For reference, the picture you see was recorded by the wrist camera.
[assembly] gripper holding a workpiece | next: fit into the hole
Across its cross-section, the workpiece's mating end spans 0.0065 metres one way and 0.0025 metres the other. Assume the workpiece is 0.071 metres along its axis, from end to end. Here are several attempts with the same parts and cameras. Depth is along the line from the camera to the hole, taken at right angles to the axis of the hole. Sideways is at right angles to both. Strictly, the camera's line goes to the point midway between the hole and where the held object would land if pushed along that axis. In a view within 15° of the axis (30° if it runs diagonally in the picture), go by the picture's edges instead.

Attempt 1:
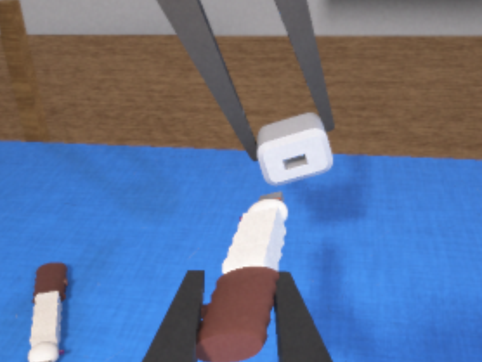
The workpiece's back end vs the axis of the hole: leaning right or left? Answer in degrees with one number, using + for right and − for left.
-7

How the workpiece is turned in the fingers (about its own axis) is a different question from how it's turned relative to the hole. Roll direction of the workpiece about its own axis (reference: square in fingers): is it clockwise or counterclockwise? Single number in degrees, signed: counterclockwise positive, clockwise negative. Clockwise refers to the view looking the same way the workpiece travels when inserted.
18

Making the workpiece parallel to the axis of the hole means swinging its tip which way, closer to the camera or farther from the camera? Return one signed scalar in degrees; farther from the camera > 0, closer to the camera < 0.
-2

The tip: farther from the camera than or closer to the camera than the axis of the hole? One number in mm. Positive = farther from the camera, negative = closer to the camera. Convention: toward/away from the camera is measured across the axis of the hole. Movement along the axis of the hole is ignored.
1.1

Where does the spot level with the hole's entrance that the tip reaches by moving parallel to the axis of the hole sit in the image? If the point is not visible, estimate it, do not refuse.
(271, 167)

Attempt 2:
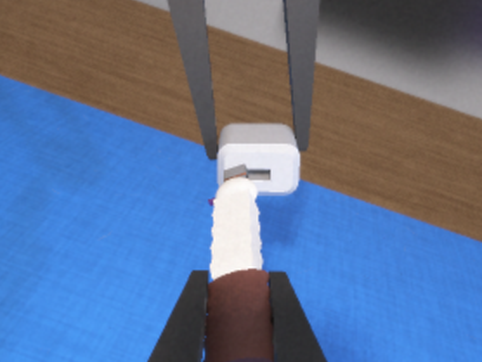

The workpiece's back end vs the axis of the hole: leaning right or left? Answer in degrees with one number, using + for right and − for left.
1

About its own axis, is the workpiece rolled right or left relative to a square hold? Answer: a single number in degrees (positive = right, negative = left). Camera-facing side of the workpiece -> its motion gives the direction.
-21

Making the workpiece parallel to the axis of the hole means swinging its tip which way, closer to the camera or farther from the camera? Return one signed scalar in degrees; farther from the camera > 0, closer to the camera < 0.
10

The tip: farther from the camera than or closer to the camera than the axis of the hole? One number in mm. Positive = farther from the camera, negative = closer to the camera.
-1.8

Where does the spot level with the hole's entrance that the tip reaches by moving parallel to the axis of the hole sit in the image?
(235, 169)

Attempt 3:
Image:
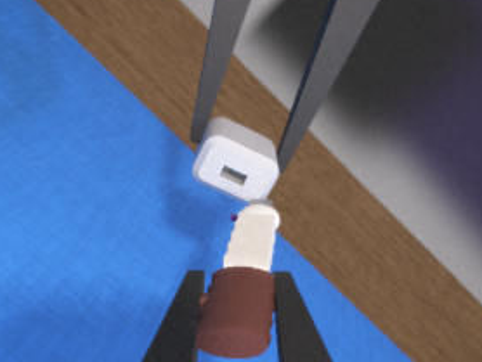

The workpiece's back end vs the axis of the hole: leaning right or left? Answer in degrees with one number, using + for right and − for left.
-6

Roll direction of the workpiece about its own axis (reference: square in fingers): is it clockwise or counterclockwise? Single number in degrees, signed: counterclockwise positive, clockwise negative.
0

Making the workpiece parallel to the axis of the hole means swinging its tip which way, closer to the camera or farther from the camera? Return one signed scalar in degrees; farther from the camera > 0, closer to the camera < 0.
-4

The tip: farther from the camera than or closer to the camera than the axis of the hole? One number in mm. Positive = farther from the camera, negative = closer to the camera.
8.3

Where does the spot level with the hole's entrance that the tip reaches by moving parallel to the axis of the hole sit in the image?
(262, 201)

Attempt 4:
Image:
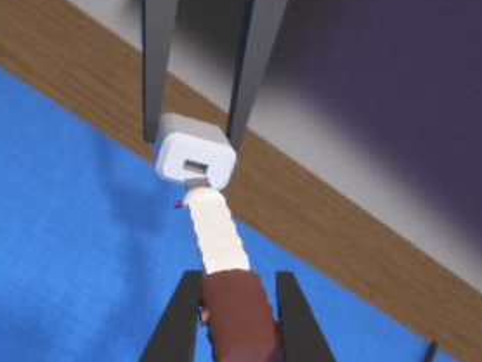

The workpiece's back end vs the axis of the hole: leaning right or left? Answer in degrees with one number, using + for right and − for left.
-1

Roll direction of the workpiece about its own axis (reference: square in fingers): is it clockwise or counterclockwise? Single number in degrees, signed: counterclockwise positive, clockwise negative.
-1

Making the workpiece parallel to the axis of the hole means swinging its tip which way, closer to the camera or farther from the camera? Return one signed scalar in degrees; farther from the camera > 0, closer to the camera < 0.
3

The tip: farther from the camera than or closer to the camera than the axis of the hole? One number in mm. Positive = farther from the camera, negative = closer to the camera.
-1.3

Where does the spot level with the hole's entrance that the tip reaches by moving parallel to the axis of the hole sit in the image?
(190, 165)

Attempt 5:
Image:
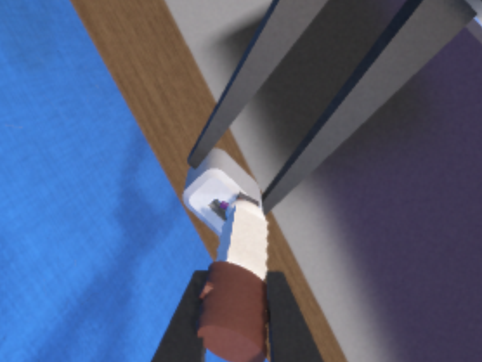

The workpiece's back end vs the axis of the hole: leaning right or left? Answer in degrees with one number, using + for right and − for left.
-4

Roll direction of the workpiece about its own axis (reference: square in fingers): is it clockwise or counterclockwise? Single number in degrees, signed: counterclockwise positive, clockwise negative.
-29

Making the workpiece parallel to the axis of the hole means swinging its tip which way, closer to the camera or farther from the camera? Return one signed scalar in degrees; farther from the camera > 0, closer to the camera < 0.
-1

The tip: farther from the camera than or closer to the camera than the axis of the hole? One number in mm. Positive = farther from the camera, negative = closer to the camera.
-4.3

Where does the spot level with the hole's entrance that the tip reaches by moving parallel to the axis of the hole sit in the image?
(247, 196)

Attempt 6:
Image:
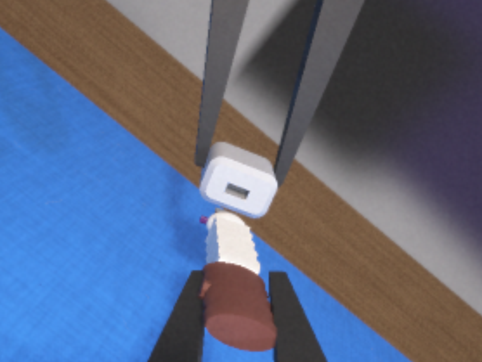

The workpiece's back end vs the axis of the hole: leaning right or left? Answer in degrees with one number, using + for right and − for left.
2

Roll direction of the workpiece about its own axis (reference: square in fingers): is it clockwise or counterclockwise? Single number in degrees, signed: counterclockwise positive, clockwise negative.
-20

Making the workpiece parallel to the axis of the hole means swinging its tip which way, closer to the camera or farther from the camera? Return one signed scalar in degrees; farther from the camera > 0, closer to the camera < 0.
-4

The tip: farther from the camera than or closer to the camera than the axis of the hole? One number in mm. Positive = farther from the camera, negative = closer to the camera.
1.2

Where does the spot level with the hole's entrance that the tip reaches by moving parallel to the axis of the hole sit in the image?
(224, 196)

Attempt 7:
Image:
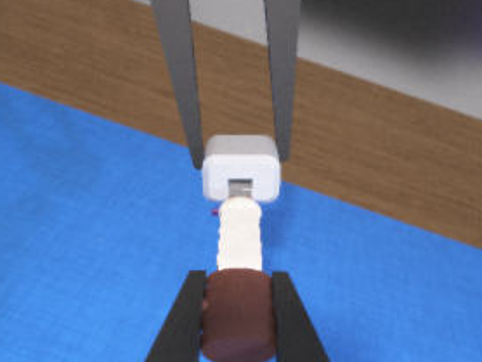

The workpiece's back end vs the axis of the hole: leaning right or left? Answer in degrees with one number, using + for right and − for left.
0

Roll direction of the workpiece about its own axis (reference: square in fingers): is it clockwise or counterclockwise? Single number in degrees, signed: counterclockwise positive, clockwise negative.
0

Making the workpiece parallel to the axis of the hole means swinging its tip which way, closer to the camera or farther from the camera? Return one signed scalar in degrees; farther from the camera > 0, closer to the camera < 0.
0

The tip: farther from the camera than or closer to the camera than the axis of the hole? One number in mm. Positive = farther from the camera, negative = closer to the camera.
0.0

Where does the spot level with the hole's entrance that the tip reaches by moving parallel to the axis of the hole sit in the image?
(240, 184)

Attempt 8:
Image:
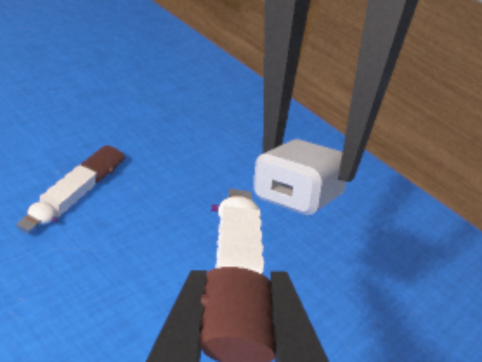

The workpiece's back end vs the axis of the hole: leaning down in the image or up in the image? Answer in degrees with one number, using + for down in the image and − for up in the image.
21

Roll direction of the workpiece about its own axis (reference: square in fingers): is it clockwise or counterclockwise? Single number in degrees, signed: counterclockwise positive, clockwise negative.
-10

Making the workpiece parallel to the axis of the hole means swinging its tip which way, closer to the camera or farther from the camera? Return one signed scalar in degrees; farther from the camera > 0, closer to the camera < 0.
-28

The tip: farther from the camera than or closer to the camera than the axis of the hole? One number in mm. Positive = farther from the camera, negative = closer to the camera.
2.2

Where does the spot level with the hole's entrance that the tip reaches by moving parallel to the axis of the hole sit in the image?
(269, 178)
